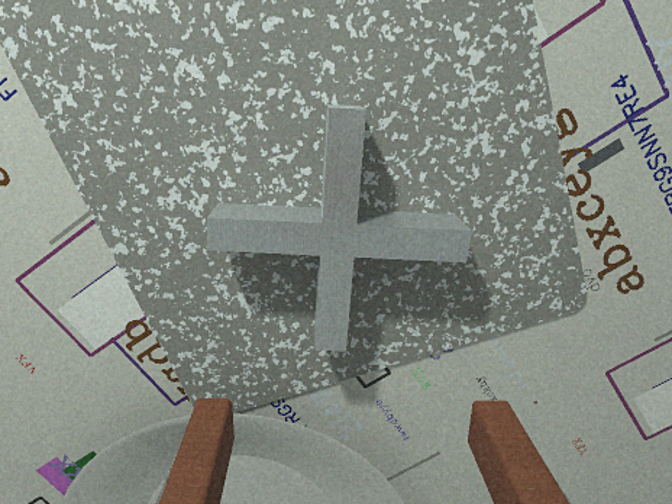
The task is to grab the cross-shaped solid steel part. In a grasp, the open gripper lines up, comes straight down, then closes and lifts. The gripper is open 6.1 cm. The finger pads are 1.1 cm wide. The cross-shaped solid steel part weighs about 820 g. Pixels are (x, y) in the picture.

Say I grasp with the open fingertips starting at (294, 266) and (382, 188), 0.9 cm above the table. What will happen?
It's held firmly, and lifts cleanly.
